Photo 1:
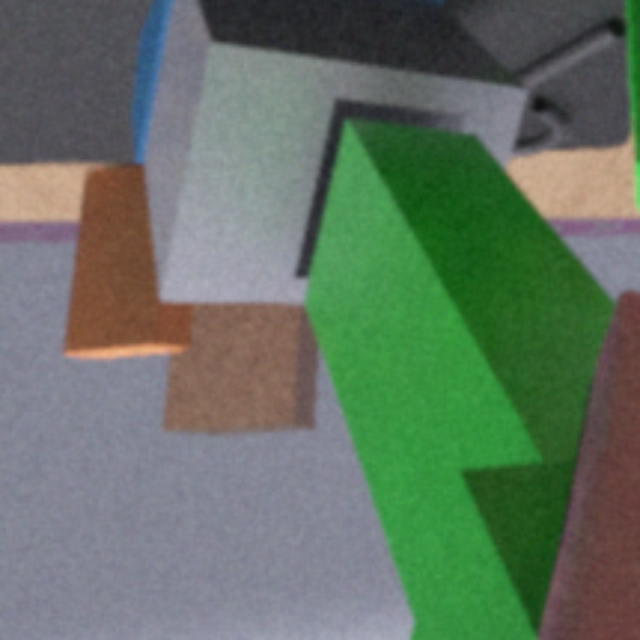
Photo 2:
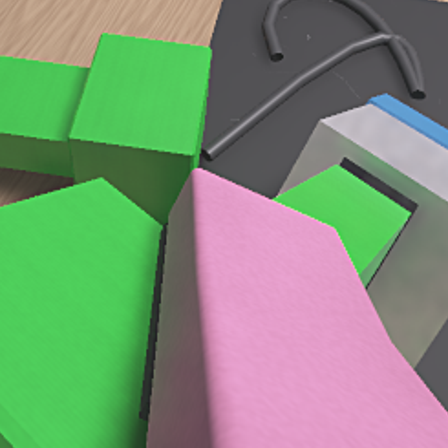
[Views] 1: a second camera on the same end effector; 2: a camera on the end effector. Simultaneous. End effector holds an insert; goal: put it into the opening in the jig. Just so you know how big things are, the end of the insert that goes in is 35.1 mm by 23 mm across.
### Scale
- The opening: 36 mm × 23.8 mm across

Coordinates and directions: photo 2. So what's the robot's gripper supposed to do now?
It's lined up and straight, so guide it straight in.
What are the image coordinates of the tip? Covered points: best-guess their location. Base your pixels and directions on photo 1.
x=390, y=216
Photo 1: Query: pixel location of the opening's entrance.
x=380, y=195
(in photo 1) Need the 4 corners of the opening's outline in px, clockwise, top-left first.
x=335, y=97, x=464, y=114, x=419, y=281, x=293, y=278
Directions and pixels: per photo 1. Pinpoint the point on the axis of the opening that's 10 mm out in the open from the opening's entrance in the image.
x=393, y=219
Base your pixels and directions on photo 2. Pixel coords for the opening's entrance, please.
x=349, y=231
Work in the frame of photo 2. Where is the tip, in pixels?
x=341, y=240
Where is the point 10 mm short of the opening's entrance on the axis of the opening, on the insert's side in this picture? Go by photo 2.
x=340, y=240
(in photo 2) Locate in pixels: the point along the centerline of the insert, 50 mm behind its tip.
x=275, y=302
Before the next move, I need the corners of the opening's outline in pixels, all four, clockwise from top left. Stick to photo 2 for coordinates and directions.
x=344, y=156, x=419, y=204, x=355, y=307, x=286, y=256
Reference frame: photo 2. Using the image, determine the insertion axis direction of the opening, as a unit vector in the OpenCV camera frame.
[0.46, 0.00, 0.89]
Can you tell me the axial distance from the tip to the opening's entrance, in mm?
9.1 mm
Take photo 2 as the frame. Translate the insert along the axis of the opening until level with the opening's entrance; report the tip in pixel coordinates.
x=350, y=232
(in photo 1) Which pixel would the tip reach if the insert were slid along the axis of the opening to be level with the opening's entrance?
x=378, y=194
